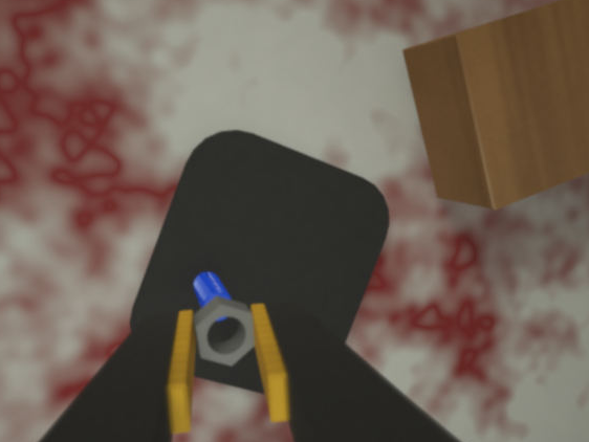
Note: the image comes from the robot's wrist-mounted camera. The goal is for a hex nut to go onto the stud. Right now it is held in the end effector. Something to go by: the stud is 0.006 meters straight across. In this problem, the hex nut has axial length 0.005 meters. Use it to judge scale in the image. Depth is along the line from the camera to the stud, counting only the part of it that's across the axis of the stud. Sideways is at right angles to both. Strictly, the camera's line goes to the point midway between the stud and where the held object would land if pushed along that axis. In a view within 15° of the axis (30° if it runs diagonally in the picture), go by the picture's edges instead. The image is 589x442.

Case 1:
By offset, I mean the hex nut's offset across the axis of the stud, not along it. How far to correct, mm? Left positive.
-1 mm
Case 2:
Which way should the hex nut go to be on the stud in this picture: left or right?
right
